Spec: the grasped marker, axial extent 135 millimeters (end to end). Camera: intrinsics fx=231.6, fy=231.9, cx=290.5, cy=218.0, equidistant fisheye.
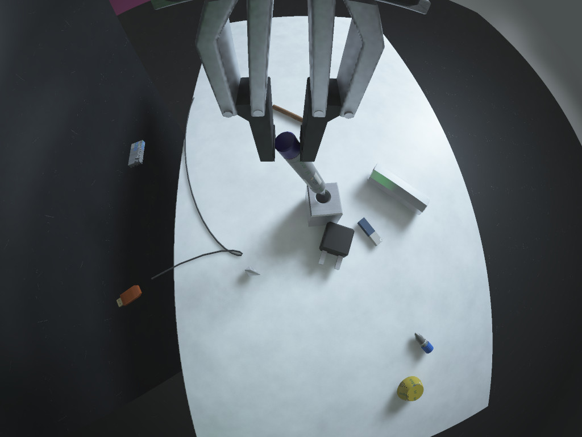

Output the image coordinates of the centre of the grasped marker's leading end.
(324, 195)
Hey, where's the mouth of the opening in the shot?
(322, 196)
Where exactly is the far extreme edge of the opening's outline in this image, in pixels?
(324, 190)
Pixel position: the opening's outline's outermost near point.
(320, 202)
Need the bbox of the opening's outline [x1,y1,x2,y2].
[315, 190, 329, 202]
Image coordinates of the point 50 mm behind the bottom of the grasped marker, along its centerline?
(314, 181)
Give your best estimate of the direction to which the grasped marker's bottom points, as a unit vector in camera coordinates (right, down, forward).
[0.33, 0.18, 0.92]
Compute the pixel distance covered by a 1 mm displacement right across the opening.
0.8
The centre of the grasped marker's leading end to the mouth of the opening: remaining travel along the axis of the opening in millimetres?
Hard to tell from this far: probably 0 to 29 mm. A closer look would settle it.
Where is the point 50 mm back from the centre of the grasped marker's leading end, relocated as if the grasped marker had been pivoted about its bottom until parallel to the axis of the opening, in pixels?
(330, 175)
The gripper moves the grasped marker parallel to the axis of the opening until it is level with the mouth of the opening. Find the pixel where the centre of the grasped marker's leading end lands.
(324, 196)
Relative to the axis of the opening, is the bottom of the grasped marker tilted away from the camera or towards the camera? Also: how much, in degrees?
Away, 12°
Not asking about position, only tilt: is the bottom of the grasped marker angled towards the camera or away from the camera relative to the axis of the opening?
Away
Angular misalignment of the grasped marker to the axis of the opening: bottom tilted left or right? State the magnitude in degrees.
Right, 16°
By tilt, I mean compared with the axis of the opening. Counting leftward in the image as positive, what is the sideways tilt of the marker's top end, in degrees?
16°
